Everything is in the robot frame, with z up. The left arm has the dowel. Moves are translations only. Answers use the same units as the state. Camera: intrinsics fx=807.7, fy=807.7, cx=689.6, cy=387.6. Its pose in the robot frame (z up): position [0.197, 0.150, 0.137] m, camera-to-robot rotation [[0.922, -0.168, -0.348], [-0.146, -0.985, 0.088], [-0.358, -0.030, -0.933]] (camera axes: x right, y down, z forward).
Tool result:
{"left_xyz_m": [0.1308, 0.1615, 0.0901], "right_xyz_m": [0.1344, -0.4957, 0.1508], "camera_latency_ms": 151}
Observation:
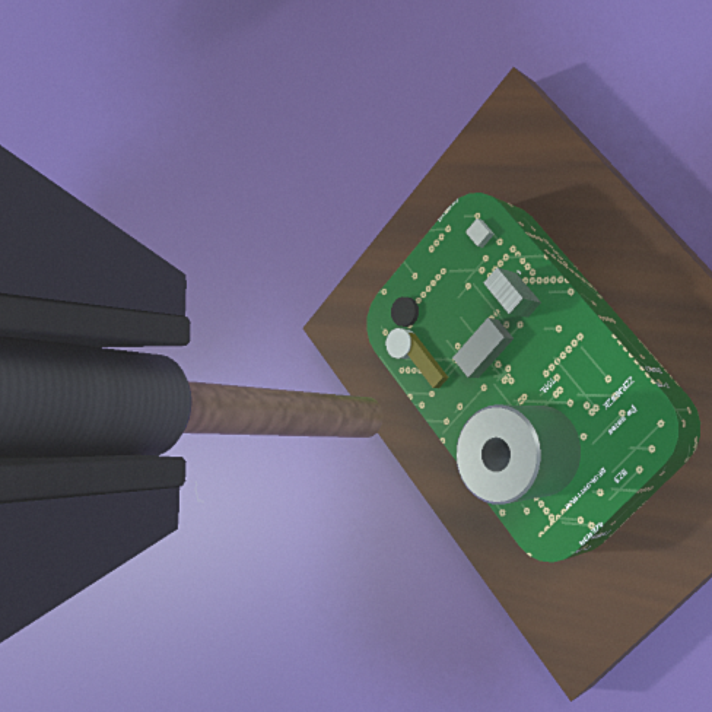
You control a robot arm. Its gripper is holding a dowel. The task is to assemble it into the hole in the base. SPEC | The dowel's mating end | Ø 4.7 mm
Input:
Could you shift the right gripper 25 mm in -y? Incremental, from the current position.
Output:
[0.0000, -0.0250, 0.0000]
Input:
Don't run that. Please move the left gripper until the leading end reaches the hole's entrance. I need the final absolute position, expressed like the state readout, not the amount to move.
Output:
[0.1316, 0.1560, 0.0670]
